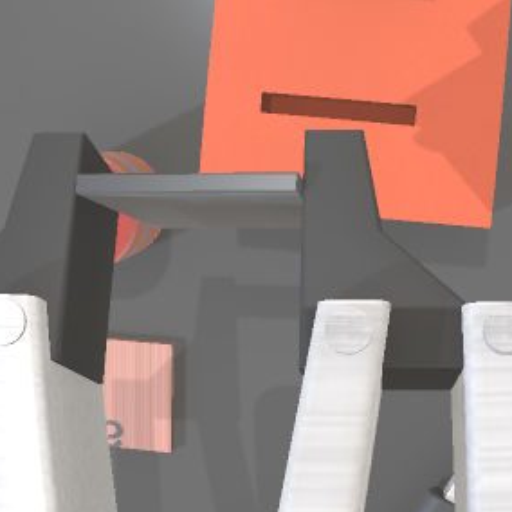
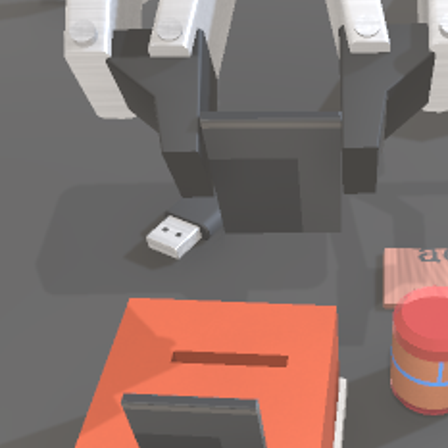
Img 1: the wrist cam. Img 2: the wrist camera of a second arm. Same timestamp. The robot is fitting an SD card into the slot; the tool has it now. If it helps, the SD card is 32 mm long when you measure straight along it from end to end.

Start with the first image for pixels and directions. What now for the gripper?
Swing the SD card's back end 12° toward the bottom of the picture, pivoting on its leading end. Turn it 5° clockwise, as seen from its back end. Move the SD card 13 mm right and 16 mm toward the top of the picture. Then push it straight in.
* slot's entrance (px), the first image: [338, 108]
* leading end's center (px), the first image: [238, 220]
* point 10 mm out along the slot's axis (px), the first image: [334, 106]
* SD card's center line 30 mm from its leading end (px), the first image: [187, 185]
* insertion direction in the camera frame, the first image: [0.00, -0.07, 1.00]
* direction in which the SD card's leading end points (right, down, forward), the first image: [0.02, 0.15, 0.99]
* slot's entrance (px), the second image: [229, 358]
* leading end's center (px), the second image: [283, 229]
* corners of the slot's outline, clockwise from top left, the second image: [173, 350], [288, 355], [286, 367], [170, 362]
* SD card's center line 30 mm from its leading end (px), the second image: [271, 123]
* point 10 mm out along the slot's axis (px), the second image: [223, 328]
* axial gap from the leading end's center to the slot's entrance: 22 mm
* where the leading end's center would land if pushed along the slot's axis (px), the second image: [291, 303]
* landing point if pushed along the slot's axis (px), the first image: [260, 208]
